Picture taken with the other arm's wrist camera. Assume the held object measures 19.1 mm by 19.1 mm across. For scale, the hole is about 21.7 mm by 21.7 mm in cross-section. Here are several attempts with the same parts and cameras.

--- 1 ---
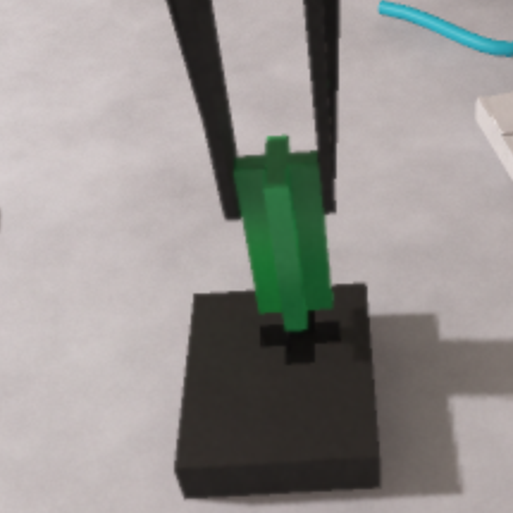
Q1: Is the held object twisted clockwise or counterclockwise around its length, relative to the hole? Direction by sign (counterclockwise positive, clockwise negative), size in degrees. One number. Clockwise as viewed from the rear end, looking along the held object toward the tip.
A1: 0
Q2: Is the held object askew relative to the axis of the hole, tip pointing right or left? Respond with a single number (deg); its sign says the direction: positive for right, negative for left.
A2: 0
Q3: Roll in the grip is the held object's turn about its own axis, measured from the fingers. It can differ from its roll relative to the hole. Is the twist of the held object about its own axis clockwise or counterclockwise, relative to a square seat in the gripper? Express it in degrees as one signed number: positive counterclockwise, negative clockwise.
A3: 0
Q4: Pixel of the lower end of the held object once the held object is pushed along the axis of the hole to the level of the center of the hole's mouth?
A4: x=300, y=333

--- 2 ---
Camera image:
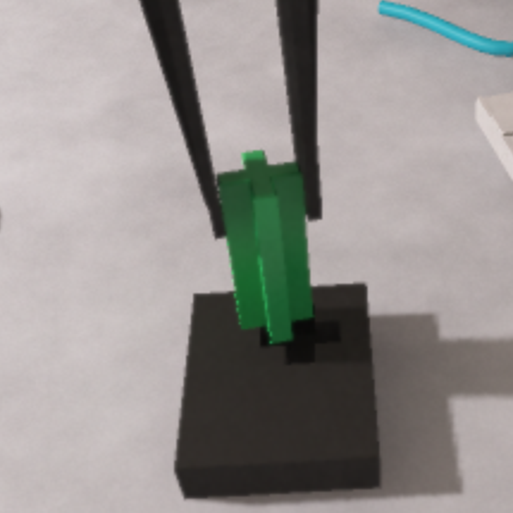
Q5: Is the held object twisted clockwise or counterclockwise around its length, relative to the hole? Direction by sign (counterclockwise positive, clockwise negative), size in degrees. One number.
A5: 11
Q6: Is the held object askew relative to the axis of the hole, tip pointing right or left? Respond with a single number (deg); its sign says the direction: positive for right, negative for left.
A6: -2
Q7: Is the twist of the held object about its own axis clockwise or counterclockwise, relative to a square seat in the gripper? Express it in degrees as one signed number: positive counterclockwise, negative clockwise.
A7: 0
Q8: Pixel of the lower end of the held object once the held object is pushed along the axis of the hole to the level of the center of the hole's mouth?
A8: x=278, y=335

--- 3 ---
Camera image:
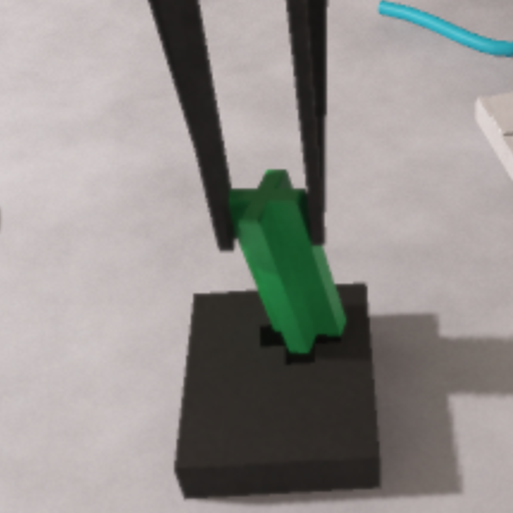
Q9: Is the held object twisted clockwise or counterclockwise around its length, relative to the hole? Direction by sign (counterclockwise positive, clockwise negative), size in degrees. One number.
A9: -19
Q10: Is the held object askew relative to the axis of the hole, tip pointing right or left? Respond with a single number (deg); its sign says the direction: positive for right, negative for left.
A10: 9
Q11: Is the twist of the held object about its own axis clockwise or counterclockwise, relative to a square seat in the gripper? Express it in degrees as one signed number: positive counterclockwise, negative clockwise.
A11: -19
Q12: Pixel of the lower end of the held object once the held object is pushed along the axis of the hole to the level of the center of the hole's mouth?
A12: x=311, y=331

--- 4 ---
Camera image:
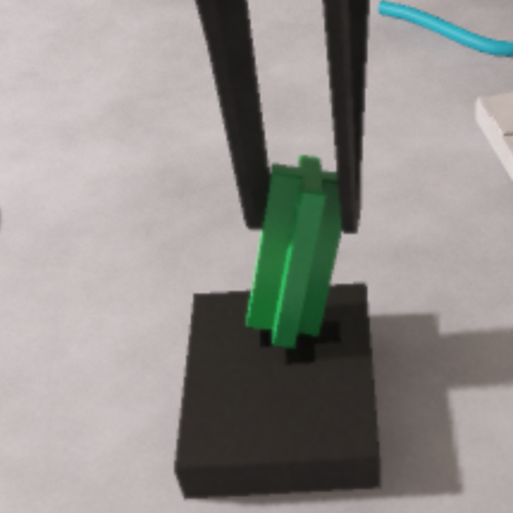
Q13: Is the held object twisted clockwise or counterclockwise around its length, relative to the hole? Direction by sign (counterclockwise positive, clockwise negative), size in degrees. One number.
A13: 2
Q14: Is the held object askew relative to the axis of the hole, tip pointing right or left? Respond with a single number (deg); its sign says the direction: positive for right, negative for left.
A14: -16
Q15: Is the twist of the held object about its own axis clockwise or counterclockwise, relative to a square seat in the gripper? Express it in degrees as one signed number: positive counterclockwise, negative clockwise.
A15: 12
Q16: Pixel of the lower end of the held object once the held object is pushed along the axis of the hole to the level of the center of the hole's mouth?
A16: x=283, y=333

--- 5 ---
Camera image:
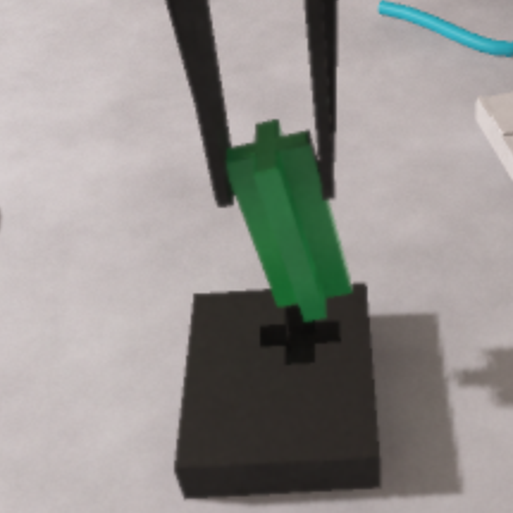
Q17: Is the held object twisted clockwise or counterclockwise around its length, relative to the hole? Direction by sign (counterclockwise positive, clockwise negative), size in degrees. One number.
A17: 1
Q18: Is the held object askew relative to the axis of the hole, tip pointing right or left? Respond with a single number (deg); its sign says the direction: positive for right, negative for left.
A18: 9
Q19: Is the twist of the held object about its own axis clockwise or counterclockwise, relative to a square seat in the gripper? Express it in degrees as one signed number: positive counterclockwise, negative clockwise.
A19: 1
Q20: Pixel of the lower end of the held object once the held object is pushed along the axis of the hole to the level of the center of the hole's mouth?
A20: x=320, y=341

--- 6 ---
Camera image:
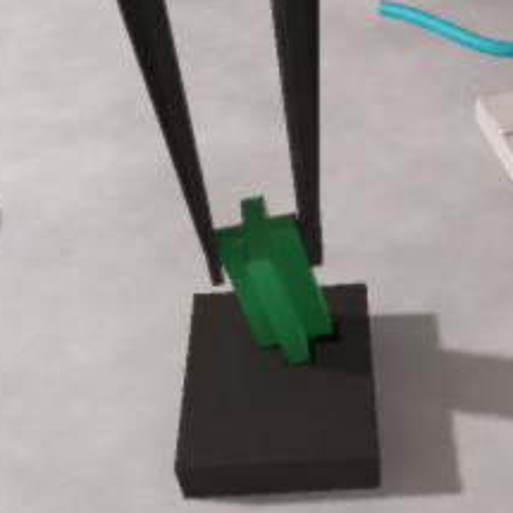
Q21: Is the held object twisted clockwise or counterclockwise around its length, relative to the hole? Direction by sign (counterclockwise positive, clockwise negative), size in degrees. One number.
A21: 5
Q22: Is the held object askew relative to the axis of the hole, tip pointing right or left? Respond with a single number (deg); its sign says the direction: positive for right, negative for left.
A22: 7
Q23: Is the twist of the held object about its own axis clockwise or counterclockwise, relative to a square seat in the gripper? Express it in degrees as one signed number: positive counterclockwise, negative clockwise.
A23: -5
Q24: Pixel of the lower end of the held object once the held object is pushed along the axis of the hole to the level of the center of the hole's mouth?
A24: x=296, y=338

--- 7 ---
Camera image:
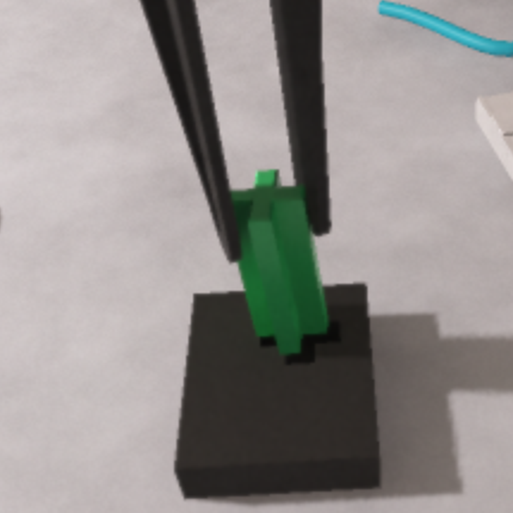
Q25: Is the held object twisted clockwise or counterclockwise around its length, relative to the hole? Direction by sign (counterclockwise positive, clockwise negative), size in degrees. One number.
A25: -4
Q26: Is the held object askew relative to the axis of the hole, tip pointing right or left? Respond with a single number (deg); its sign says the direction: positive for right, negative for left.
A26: 3
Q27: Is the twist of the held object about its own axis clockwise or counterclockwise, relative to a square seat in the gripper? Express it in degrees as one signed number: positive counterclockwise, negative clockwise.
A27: -23
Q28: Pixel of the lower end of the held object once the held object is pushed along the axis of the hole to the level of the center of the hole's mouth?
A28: x=293, y=330

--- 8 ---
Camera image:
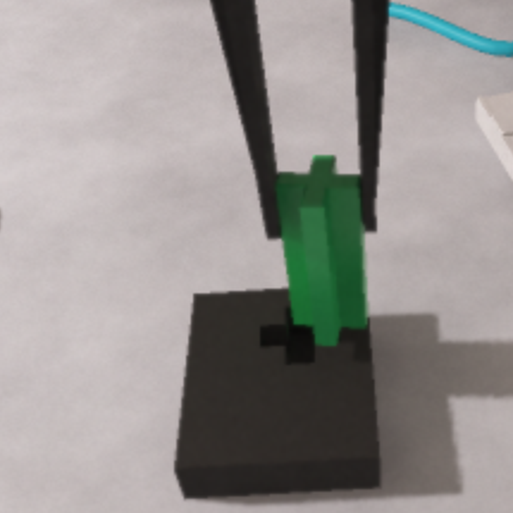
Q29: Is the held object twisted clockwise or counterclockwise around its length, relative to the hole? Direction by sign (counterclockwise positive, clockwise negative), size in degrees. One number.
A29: -9
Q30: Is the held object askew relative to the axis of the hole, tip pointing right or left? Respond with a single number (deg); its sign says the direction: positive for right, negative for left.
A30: 0
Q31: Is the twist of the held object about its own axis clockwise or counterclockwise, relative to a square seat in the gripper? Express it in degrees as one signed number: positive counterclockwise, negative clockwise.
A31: -9
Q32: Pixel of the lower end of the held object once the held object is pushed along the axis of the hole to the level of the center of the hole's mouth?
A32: x=332, y=335
